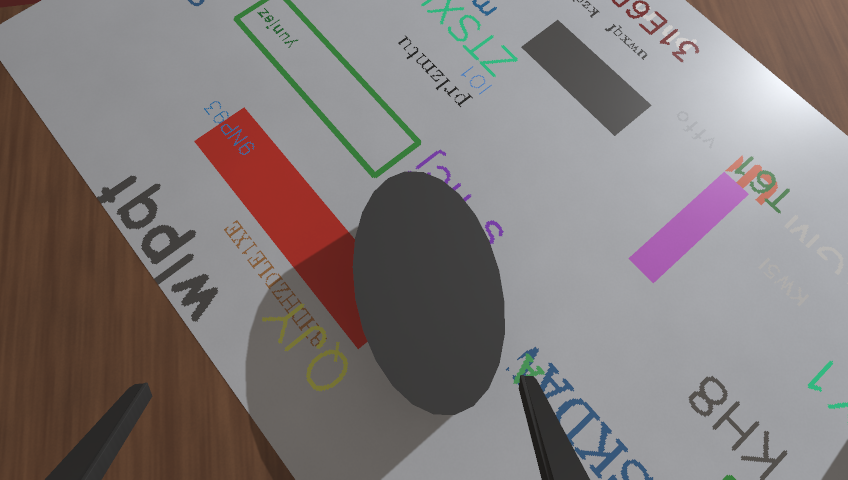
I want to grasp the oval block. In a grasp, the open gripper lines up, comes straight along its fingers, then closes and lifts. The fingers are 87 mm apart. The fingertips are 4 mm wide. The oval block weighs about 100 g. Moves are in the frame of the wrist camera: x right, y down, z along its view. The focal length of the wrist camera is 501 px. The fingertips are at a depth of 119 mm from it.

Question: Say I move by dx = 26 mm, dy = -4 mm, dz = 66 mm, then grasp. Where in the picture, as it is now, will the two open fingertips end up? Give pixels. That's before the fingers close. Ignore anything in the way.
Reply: (319, 324) and (555, 320)

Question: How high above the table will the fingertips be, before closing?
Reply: 26 mm

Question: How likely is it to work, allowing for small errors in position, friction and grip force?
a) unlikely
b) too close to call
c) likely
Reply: c

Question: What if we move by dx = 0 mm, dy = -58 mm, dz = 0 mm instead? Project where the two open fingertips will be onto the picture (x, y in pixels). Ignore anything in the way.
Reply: (150, 142) and (519, 137)
